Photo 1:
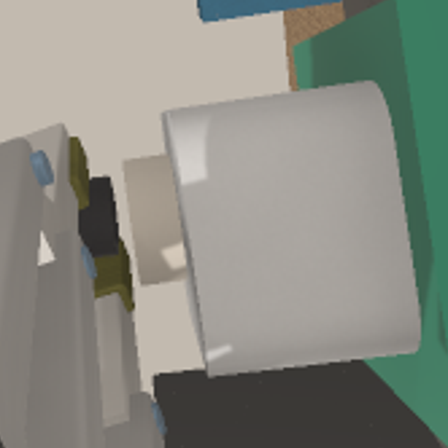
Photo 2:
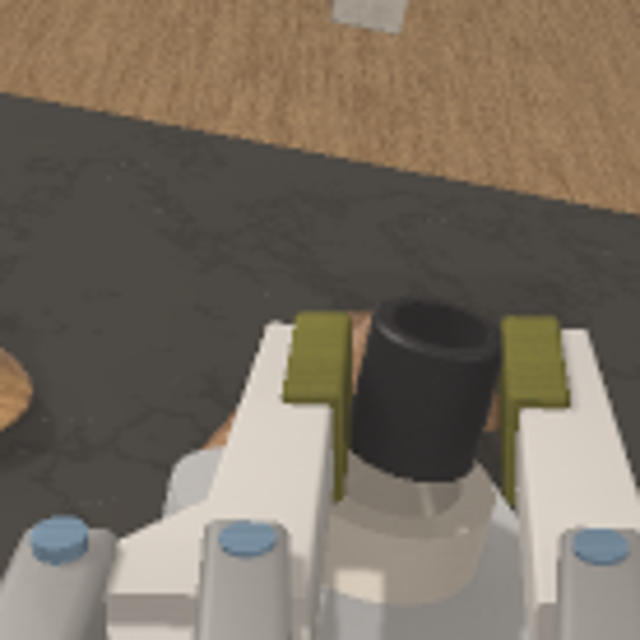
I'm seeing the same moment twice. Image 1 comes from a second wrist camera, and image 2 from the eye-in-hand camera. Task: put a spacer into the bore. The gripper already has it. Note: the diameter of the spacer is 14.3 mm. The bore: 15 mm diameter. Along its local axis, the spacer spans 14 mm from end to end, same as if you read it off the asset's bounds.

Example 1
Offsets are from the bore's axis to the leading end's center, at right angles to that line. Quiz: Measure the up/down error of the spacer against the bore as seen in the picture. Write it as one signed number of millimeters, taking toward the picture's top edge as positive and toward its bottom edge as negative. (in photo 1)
+2 mm
